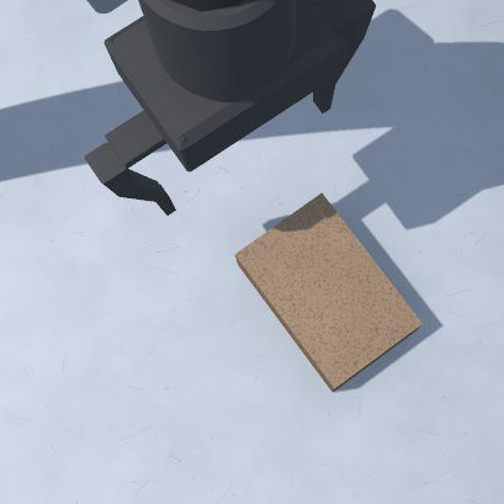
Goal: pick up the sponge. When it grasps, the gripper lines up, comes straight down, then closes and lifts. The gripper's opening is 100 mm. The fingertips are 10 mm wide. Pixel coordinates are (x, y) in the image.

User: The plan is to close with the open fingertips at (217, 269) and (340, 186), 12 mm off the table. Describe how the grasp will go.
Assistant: It's held firmly, and lifts cleanly.
